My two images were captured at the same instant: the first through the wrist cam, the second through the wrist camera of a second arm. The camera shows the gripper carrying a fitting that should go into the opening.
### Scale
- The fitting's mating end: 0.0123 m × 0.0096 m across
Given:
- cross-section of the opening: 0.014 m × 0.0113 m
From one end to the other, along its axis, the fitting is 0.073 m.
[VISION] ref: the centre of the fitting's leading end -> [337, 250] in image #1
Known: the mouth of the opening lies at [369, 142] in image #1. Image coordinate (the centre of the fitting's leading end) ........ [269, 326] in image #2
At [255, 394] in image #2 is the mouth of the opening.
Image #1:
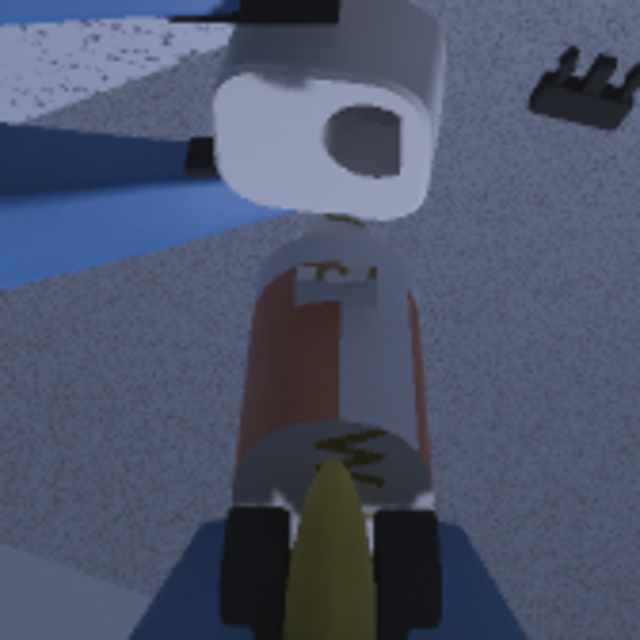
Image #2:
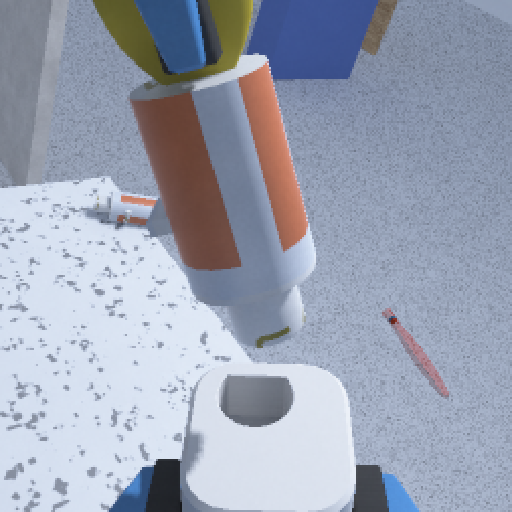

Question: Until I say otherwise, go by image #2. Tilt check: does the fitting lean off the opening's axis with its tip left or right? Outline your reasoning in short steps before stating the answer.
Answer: Tip at [269, 326]
30 mm back along its center line: [222, 161]
If it were straight, that would be at [273, 170]
The difference has a component of 52.0 px left
At about 6.77 px/mm, that's 52.0 / 6.77 = 7.7 mm
Its tail end leans asin(7.7 / 30) = 15° that way, so its tip points right
=> Right
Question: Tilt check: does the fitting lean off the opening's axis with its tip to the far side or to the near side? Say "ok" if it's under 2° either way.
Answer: Near side
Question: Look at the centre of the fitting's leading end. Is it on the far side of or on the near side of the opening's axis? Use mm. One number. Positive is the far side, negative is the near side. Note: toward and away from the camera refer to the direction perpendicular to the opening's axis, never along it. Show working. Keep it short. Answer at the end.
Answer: Image #2: tip at [269, 326], opening at [255, 394]
Image #1: tip at [337, 250], opening at [369, 142]
Let g be the gap along the axis, d the offset away from image #2's camera, and s the offset to the right in image #2
s ≈ 2.4 mm
In image #2 it looks 10.9 mm out along the axis: 0.66 g + 0.75 d - 0.01 s = 10.9
In image #1 it looks -1.0 mm across the axis (right is positive): 0.99 d + 0.17 s = -1.0
Solving: g = 18.2 mm, d = -1.4 mm
=> -1.4
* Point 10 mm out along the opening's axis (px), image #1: [357, 193]
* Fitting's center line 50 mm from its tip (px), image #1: [331, 554]
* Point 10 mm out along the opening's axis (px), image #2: [255, 355]
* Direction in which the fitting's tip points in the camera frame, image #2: [0.24, 0.91, 0.35]
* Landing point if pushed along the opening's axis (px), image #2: [268, 400]
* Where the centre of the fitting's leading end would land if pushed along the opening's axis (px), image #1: [360, 153]
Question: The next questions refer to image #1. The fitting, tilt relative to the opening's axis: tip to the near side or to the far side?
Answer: Far side
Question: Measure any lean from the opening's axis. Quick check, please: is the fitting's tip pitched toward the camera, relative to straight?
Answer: No
